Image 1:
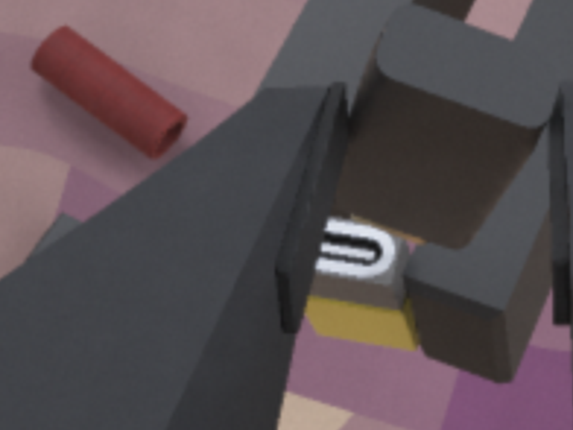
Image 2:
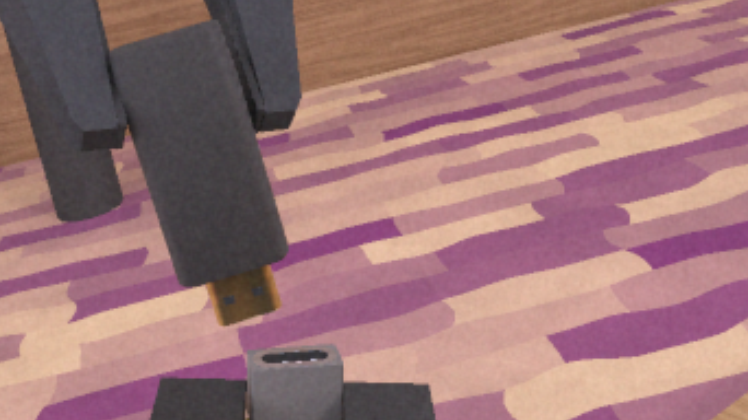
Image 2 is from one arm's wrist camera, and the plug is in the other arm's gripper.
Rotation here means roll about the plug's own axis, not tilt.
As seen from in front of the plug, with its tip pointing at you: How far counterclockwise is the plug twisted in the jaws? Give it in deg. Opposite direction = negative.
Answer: 17

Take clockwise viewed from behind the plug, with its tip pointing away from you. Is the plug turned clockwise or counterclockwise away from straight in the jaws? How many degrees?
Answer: Clockwise, 17°

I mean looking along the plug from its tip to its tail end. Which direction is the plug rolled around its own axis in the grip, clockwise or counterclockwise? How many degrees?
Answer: Counterclockwise, 17°

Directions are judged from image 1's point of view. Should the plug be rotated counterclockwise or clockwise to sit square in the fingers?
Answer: Counterclockwise
